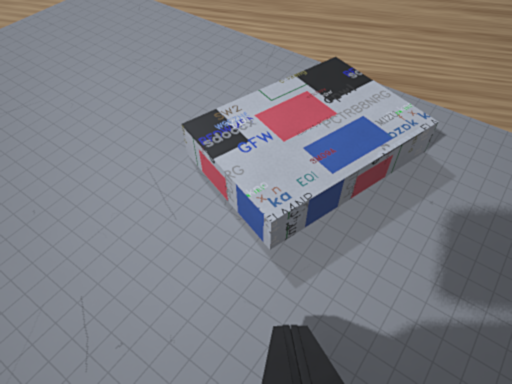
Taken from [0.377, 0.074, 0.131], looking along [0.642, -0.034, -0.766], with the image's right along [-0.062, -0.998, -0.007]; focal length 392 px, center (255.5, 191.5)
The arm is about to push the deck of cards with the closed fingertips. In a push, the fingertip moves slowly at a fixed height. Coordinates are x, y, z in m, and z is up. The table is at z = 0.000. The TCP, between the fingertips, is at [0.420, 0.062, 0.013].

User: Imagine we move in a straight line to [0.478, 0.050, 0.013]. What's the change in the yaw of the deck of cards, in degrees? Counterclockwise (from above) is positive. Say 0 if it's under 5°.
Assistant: -10

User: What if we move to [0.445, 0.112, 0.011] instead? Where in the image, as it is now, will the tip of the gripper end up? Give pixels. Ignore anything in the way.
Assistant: [136, 273]

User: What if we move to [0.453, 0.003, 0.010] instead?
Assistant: [439, 237]

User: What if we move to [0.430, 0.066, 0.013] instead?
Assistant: [274, 302]

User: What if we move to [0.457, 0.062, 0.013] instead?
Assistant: [277, 231]
